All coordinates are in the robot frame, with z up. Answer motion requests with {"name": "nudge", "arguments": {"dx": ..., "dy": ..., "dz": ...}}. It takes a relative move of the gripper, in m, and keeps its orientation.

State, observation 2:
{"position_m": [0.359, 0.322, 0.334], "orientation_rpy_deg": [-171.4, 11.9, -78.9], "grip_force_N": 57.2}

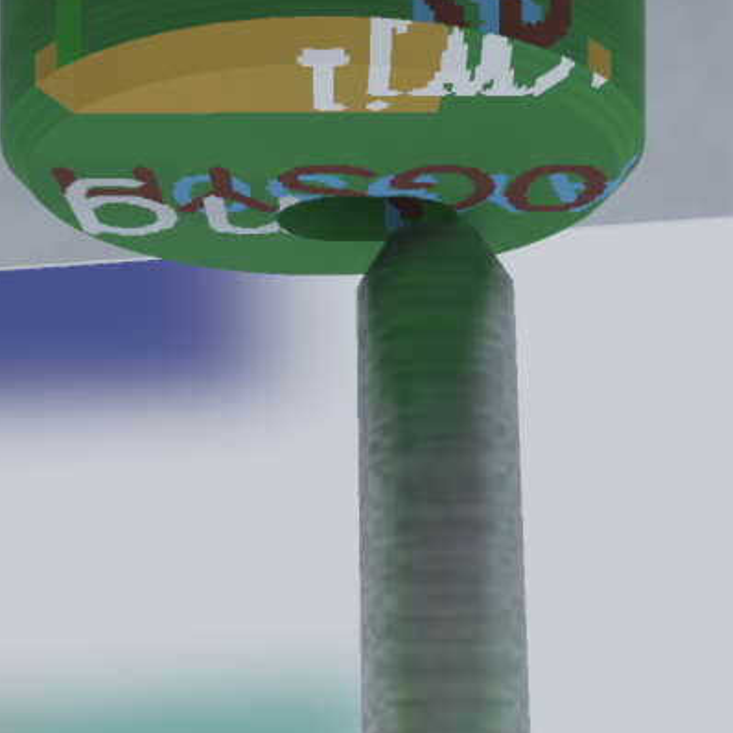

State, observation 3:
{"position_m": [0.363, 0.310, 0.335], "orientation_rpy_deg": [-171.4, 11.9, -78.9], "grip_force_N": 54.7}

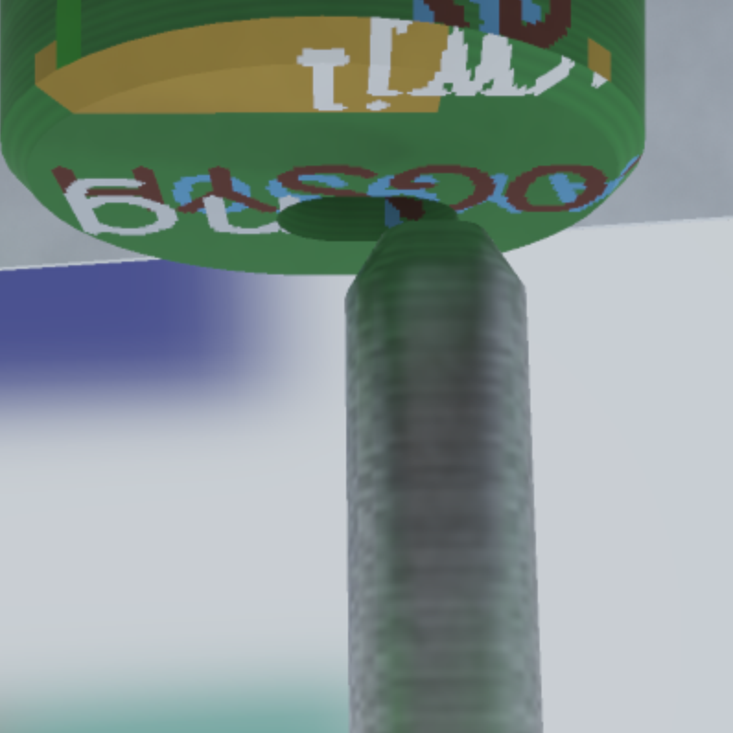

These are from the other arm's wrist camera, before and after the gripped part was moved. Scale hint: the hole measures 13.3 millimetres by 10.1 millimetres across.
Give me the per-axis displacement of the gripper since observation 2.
[0.004, -0.012, 0.001]
